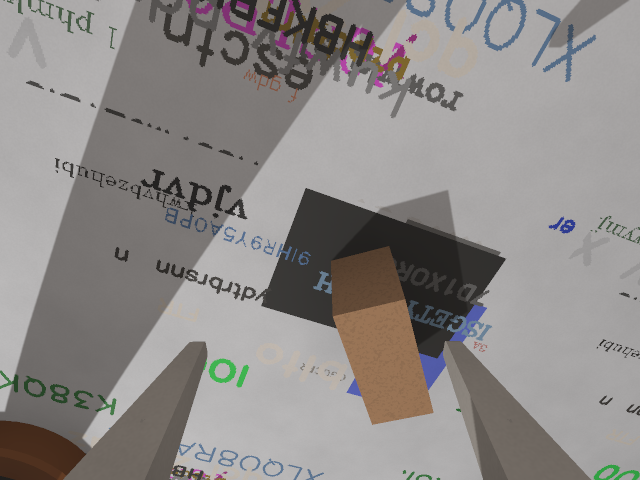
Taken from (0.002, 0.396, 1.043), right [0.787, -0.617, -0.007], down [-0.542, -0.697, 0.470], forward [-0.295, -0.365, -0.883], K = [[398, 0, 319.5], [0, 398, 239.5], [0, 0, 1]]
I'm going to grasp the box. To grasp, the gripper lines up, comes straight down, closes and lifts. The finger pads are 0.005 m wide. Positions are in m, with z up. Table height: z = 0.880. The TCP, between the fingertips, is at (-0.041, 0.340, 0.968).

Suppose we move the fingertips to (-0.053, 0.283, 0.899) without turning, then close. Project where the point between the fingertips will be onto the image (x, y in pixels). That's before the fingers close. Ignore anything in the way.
(379, 328)

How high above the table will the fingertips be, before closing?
0.019 m

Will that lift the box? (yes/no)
yes
